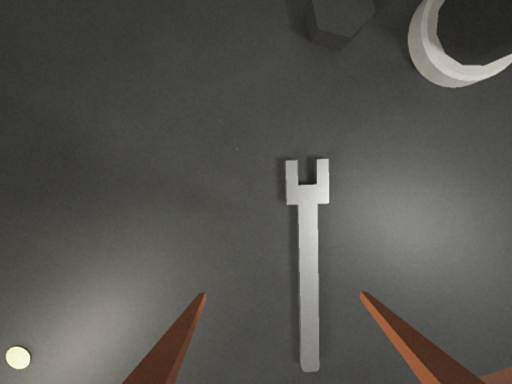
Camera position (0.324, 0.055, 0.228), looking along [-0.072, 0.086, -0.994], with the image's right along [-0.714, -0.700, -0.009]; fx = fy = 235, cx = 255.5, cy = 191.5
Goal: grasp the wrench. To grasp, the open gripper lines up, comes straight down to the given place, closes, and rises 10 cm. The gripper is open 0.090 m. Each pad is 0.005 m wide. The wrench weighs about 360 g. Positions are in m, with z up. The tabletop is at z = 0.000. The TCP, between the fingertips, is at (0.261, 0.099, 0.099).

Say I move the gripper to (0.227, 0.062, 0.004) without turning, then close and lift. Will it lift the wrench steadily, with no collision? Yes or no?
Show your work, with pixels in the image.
Open fingertips: (278, 240) and (370, 240)
Their height above the table: 0.004 m
Way in: clear.
The fingers overlap it by 0.006 m from their tips.
Width at the pads: 0.017 m
Once gripped, the pads press on it about 5° from head-on.
Weight: about 360 g
Center of mass: (307, 259), 0.019 m horizontally from the middle of where it's gripped
The pads can hold that.
Answer: Yes
